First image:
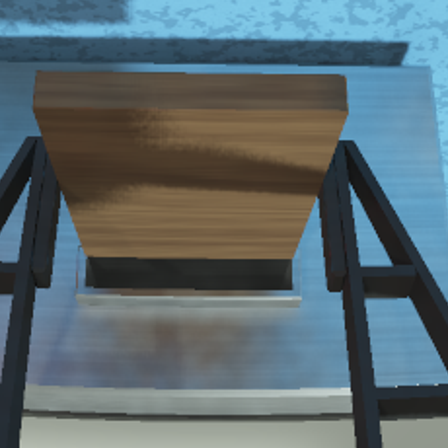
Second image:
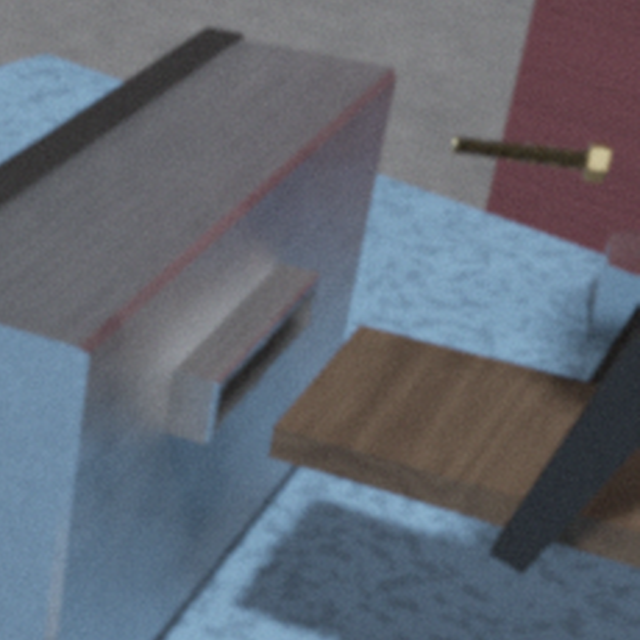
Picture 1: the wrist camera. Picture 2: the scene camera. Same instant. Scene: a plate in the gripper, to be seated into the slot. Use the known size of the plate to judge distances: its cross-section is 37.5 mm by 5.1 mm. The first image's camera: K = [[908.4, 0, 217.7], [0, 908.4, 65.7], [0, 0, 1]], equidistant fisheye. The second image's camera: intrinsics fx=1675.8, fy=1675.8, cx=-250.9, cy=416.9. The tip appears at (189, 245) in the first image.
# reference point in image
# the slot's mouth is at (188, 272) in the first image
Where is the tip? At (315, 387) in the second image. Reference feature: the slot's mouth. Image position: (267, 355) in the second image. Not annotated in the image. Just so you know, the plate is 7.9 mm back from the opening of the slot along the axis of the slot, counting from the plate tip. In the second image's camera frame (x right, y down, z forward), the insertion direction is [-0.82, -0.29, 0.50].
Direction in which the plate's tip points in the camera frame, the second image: [-0.82, -0.28, 0.50]
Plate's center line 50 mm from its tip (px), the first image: (190, 133)

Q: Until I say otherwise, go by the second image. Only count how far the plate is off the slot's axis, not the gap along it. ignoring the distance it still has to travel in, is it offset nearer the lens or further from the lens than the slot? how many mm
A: further from the lens, 1 mm

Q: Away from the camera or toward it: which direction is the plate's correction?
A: Toward the camera.
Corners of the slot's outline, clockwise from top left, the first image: (86, 254), (291, 256), (292, 289), (84, 287)
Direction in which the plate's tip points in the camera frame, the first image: [-0.03, 0.47, 0.88]
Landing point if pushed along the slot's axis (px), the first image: (189, 257)
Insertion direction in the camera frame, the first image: [-0.03, 0.48, 0.87]

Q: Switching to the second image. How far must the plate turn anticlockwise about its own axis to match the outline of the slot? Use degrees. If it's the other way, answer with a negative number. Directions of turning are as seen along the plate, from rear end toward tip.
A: 0
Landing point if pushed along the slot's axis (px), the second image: (264, 372)
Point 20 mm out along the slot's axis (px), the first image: (189, 240)

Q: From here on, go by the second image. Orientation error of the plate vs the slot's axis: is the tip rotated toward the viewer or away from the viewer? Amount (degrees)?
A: 0°

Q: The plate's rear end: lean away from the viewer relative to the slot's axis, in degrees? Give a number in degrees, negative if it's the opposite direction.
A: 0

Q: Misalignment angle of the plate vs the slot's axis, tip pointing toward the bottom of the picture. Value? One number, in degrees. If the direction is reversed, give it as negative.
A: +1

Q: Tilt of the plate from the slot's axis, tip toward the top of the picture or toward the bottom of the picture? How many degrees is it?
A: Down, 1°
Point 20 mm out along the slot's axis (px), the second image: (402, 393)
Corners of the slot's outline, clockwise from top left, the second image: (315, 287), (308, 325), (214, 429), (220, 388)
